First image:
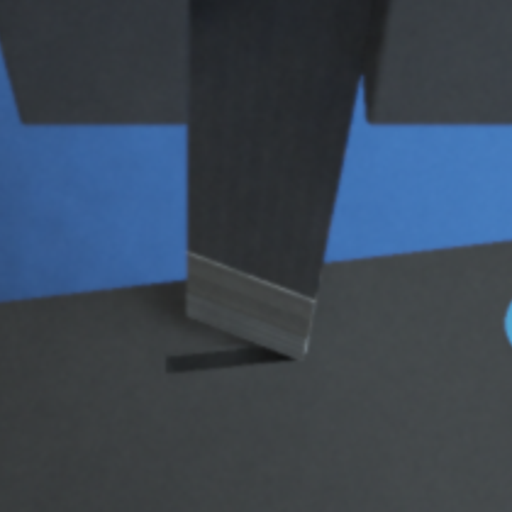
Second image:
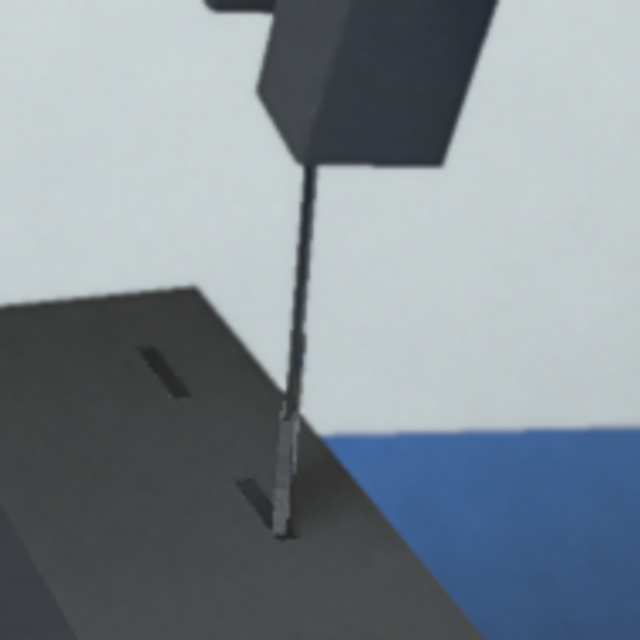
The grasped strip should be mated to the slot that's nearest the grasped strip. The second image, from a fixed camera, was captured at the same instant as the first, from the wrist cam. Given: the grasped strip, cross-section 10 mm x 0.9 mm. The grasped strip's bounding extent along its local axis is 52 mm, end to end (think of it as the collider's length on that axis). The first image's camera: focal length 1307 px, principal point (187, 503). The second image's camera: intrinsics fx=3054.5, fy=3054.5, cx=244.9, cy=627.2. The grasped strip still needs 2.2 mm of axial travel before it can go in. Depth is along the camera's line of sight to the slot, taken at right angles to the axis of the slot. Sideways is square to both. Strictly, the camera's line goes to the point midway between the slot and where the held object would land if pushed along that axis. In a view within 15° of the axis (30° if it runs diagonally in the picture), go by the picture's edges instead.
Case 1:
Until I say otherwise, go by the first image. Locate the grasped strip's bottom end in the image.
(245, 333)
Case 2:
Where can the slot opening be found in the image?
(227, 356)
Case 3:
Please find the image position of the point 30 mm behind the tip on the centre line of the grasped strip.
(268, 104)
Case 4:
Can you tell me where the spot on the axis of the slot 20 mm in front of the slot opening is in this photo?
(164, 223)
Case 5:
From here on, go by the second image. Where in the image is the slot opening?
(265, 506)
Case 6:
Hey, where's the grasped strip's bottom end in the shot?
(285, 488)
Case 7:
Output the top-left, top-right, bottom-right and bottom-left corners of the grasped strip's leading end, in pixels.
(285, 444), (297, 445), (284, 534), (271, 533)
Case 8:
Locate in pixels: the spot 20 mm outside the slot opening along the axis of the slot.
(272, 242)
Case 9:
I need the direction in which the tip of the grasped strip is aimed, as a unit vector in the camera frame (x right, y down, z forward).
[-0.05, 0.74, 0.67]
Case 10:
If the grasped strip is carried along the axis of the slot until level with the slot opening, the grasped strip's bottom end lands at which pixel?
(284, 516)
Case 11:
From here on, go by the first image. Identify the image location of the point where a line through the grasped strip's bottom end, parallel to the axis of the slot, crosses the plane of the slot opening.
(251, 345)
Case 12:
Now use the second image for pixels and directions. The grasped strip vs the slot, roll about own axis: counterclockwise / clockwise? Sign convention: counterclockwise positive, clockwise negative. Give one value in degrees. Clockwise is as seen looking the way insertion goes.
-23
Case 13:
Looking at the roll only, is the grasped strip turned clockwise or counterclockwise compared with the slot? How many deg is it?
clockwise, 23 deg
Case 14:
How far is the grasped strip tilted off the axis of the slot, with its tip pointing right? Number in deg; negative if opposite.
-2
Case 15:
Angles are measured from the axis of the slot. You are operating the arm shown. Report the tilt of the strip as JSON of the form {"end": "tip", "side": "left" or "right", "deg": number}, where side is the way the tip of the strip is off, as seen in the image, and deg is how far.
{"end": "tip", "side": "left", "deg": 2}
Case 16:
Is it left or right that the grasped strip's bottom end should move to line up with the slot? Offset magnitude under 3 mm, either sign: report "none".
none
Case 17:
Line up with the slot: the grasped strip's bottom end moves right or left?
left
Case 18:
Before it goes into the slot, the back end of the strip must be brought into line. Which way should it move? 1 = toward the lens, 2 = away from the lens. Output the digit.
2
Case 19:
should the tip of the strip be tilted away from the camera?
no
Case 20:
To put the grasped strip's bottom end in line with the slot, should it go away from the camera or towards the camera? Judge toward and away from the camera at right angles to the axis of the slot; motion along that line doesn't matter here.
away
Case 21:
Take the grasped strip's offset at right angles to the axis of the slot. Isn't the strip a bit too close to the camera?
Yes
